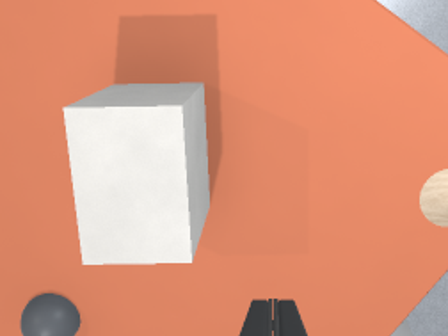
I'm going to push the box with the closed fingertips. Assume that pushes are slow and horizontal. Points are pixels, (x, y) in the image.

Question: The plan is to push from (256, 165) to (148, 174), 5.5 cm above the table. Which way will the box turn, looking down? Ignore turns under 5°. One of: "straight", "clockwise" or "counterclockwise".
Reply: straight
